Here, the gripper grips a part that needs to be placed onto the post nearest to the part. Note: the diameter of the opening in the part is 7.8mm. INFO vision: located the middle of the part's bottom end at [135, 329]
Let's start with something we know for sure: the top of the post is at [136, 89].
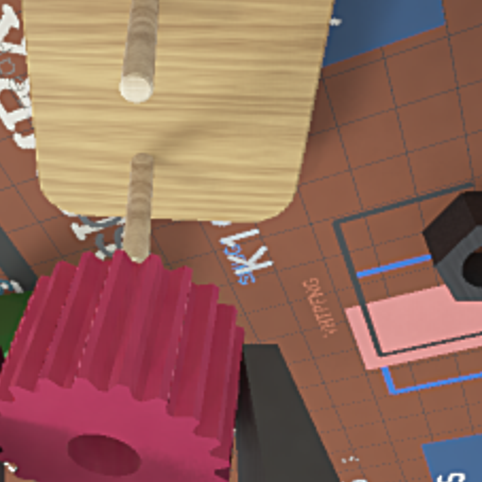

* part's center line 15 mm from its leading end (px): [107, 439]
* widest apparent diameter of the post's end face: 28 px
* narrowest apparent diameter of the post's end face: 25 px
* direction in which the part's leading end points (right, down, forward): [0.19, -0.68, 0.71]
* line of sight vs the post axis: 30 deg
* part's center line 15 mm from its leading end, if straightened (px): [127, 438]
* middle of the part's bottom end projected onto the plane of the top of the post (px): [153, 67]
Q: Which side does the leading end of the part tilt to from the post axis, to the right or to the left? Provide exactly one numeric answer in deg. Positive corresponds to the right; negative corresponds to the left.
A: 8
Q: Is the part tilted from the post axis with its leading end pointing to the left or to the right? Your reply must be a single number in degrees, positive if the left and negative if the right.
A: -8
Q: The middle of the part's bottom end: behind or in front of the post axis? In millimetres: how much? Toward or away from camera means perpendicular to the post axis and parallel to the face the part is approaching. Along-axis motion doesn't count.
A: in front, 4.8 mm
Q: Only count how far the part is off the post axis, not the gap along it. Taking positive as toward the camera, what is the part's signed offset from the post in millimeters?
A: +4.8 mm
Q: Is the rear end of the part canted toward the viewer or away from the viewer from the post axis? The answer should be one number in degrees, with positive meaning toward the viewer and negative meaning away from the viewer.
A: -2
